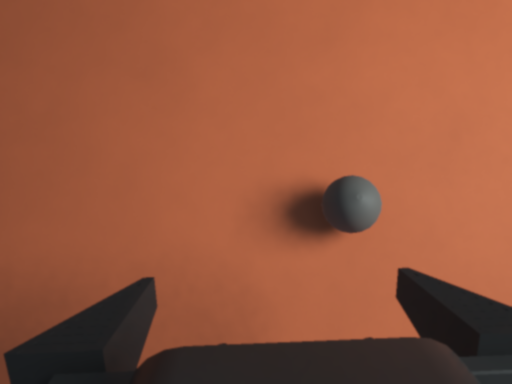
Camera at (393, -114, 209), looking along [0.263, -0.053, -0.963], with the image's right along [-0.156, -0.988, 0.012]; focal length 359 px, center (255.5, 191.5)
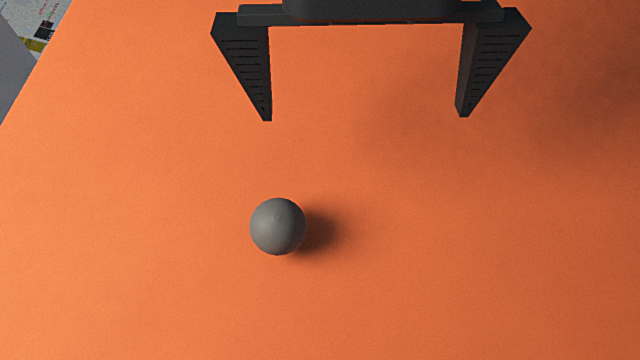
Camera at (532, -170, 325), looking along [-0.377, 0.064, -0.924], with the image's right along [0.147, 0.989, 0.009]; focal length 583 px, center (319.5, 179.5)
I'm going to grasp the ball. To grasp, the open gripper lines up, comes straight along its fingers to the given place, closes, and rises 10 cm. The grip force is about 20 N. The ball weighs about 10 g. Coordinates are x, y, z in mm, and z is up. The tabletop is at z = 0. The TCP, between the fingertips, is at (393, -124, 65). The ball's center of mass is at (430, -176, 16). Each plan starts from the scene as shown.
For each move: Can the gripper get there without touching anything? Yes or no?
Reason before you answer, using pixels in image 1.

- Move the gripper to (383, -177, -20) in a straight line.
Path of the gripper's tip: (277, 287) to (355, 292)
Height above the table: 65 mm to -20 mm
After 74 mm, a finger hits the table at (429, 298).
Answer: No

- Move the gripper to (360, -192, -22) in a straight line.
Path of the gripper's tip: (277, 287) to (386, 326)
Height above the table: 65 mm to -22 mm
After 82 mm, a finger hits the table at (454, 325).
Answer: No
